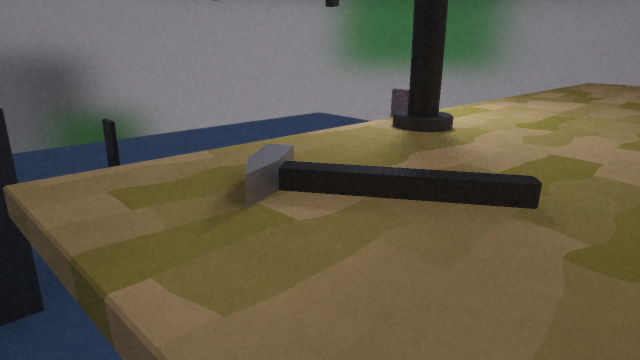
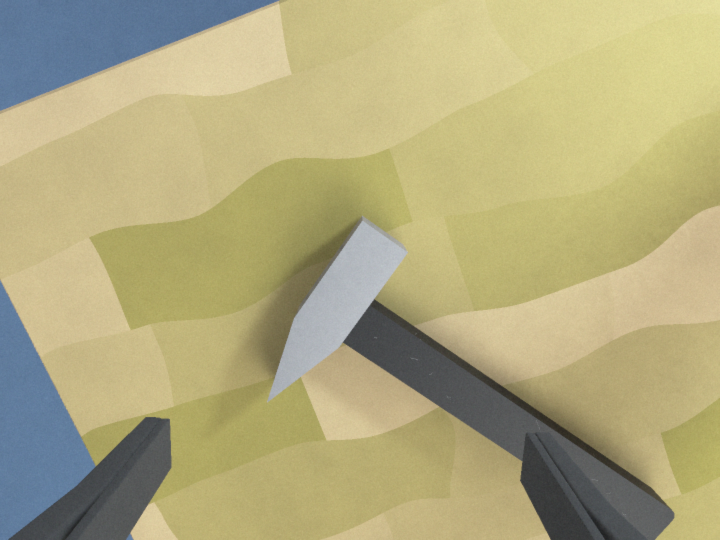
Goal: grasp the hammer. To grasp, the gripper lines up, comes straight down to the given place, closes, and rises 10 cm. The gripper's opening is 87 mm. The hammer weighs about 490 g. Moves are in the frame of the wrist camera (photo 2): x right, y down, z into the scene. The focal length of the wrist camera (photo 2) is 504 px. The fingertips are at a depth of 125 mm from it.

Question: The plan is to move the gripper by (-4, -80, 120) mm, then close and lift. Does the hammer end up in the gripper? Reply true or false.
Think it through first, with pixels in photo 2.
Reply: Open fingertips: (255, 193) and (434, 201)
Their height above the table: 14 mm
Way in: clear.
Between the pads: nothing. They close 3 mm to the side of it.
Answer: false

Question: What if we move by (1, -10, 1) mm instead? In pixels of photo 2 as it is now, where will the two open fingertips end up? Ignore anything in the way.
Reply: (174, 402) and (523, 416)

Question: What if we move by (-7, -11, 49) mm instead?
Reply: (204, 361) and (455, 371)

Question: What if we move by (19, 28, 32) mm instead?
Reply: (270, 497) and (549, 508)

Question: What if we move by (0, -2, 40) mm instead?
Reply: (217, 395) and (483, 406)
